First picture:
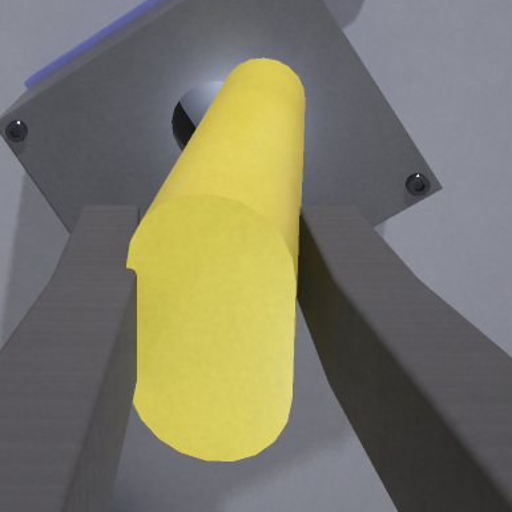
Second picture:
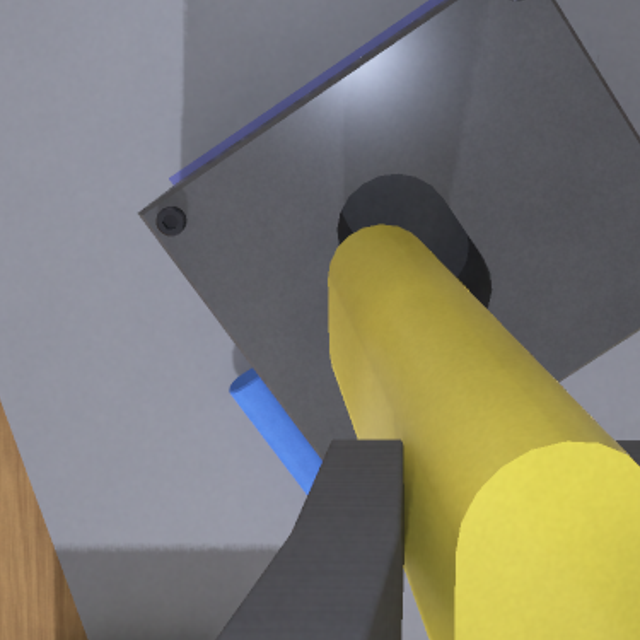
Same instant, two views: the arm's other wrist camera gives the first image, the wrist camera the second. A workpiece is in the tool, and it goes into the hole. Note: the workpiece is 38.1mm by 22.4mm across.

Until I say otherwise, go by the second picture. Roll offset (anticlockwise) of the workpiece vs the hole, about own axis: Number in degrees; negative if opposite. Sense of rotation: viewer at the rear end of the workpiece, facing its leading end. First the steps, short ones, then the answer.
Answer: Across its leading end, its midline runs from (328, 315) to (432, 308)
Matched to the hole, that would run from (337, 342) to (424, 281)
So it's rolled about 34° clockwise
Answer: -34
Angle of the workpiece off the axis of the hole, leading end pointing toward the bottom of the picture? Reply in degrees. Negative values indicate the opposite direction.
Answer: -1
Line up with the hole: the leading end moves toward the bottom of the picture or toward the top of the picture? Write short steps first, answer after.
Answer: Leading end at (381, 312), hole at (415, 260)
Gap along the axis ≈ 9.4 mm
Pushed straight in, it lands at (379, 300)
Its miss has a component of 39.3 px toward the bottom of the picture
Scale that way ≈ 4.37 px/mm
Offset = 39.3 / 4.37 = 9.0 mm
Answer: Up
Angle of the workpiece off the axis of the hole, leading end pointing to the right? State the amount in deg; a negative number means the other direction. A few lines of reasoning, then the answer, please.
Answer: Leading end at (381, 312)
50 mm back along its center line: (436, 405)
If it were straight, that would be at (389, 401)
The difference has a component of 47.2 px to the right
At about 6.25 px/mm, that's 47.2 / 6.25 = 7.6 mm
Its rear end leans asin(7.6 / 50) = 9° that way, so its leading end points to the left
Answer: -9
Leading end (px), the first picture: (262, 126)
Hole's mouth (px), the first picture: (230, 146)
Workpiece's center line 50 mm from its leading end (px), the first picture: (245, 190)
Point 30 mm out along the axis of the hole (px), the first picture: (235, 185)
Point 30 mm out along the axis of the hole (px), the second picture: (425, 296)
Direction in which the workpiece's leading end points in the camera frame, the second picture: [-0.20, -0.20, 0.96]
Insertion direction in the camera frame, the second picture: [-0.05, -0.18, 0.98]
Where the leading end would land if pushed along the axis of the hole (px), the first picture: (259, 117)
